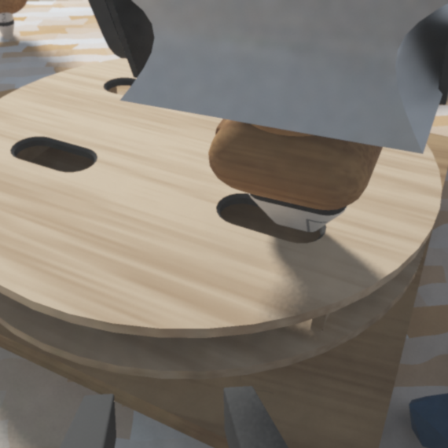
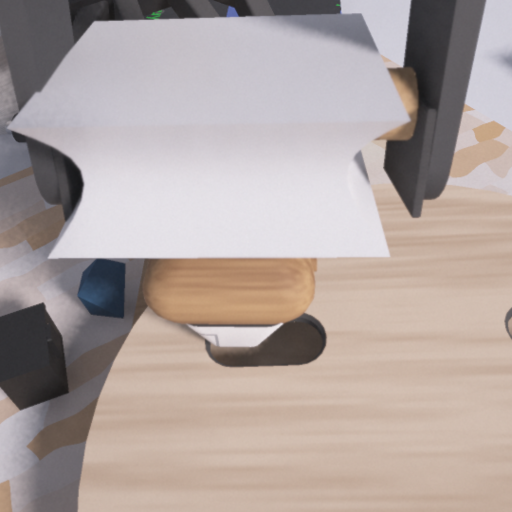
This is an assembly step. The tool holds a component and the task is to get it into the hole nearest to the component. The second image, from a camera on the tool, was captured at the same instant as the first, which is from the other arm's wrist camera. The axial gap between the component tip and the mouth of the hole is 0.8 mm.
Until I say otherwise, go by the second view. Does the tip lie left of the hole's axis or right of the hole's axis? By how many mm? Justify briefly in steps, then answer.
Tip at (236, 338), hole at (265, 338)
Gap along the axis ≈ 0.8 mm
Pushed straight in, it lands at (236, 340)
Its miss has a component of 28.6 px left
Scale that way ≈ 3.89 px/mm
Offset = 28.6 / 3.89 = 7.4 mm
Answer: 7.4 mm left

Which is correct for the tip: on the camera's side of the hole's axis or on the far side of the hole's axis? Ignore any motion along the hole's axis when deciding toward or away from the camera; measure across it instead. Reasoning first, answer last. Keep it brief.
The second view: tip at (236, 338), hole at (265, 338)
The first view: tip at (296, 221), hole at (269, 216)
Let g be the gap along the axis, d the offset away from the second view's camera, and s the offset to the right in the second view
s ≈ -7.3 mm
In the second view it looks 1.0 mm out along the axis: 0.53 g + 0.85 d + 0.04 s = 1.0
In the first view it looks -0.5 mm out along the axis: 0.79 g - 0.6 d + 0.07 s = -0.5
Solving: g = 0.8 mm, d = 1.0 mm
Answer: Far side

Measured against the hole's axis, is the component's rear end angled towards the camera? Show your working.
If it were straight, the component would be seen about 32° from end-on
It's seen about 41° from end-on
Its rear end leans 41 - 32 = 9° away from the camera, so its tip points towards the camera
Answer: No

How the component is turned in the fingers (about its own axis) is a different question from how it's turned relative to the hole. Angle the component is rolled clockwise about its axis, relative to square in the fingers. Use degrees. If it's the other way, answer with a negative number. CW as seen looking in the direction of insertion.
3

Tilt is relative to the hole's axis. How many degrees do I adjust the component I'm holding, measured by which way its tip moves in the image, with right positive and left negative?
5°

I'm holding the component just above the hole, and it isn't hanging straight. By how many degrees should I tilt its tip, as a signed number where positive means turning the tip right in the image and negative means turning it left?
5°
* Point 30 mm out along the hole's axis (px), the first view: (281, 119)
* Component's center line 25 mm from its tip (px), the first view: (297, 148)
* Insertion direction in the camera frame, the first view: [0.00, 0.78, 0.63]
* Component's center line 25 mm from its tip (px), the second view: (231, 265)
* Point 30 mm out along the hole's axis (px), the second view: (254, 264)
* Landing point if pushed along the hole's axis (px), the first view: (295, 223)

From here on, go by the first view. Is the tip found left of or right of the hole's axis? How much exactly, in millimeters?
7.2 mm right

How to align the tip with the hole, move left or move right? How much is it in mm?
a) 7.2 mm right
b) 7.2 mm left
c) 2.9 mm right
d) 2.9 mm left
b

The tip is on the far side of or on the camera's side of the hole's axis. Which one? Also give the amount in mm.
1.7 mm to the camera's side

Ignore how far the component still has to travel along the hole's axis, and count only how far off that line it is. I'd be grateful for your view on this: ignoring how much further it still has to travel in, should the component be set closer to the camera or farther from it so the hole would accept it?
farther
